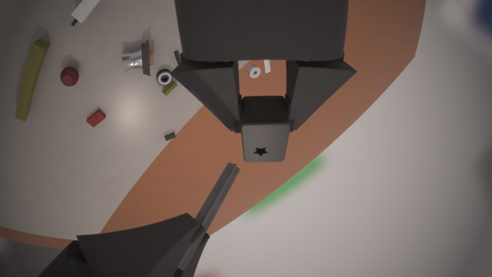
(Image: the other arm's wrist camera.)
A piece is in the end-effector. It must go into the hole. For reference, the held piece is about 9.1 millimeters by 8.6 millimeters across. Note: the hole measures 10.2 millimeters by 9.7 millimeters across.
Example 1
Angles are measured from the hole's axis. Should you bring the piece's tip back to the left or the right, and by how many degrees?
The left, 21°
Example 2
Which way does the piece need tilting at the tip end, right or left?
Left
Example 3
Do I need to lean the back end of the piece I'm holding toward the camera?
No.
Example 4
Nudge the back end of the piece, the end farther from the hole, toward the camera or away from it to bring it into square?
Away from it
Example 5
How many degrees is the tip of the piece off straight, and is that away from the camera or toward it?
4°, away from the camera
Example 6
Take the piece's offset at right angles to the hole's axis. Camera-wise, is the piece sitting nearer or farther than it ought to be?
farther
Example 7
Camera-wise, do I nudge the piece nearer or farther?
nearer
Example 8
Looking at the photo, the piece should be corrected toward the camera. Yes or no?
Yes
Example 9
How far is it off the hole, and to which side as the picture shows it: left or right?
17 mm to the left
